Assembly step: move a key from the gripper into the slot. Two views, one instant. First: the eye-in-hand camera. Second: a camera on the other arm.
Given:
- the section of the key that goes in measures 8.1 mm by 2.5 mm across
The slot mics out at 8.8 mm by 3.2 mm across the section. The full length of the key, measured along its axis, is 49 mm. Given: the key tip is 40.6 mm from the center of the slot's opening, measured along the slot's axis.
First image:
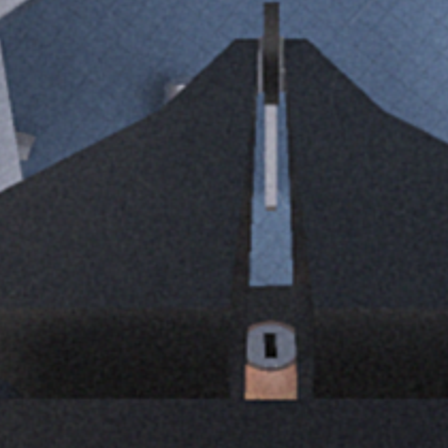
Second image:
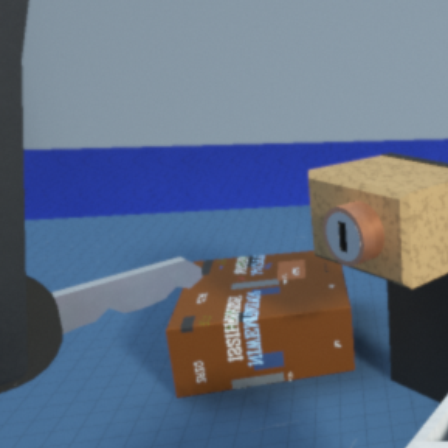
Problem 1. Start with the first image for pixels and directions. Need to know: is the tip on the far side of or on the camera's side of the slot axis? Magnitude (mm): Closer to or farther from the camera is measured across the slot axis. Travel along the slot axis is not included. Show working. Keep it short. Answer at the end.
The first image: tip at (270, 207), slot at (270, 345)
The second image: tip at (198, 271), slot at (342, 237)
Let g be the gap along the axis, d the offset away from the first image's camera, and s the offset to the right in the first image
s ≈ 0.1 mm
In the first image it looks 28.6 mm out along the axis: 0.75 g + 0.66 d = 28.6
In the second image it looks -2.5 mm across the axis (down is positive): 0.9 d - 0.43 s = -2.5
Solving: g = 40.5 mm, d = -2.7 mm
So: 2.7 mm to the camera's side
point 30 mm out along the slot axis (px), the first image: (270, 240)
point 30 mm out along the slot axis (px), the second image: (243, 268)
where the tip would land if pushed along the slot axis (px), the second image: (342, 227)
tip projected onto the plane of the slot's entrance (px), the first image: (270, 353)
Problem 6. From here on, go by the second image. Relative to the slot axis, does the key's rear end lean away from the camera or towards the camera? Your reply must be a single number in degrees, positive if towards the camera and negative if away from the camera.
0
